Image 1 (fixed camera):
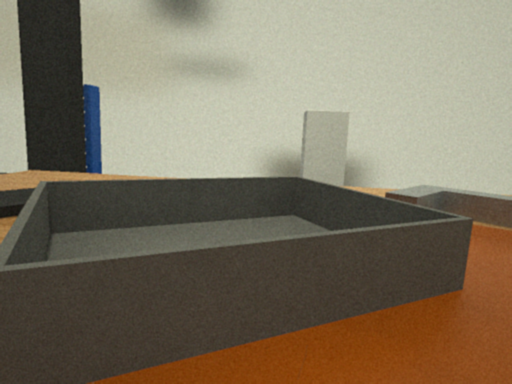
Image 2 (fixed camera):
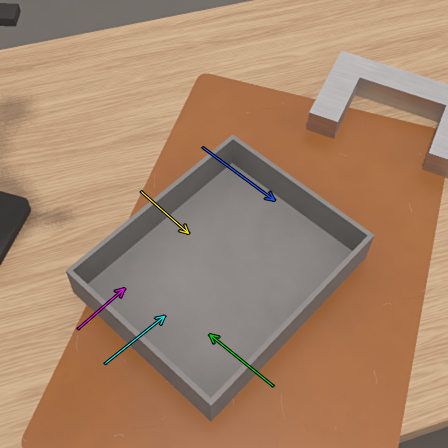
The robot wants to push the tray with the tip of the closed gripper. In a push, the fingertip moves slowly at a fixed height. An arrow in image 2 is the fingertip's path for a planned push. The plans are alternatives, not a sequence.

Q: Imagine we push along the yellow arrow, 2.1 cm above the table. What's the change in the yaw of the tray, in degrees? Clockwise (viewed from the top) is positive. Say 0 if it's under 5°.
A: 0

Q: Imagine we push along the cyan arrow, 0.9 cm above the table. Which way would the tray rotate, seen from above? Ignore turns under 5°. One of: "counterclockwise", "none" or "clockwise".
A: none
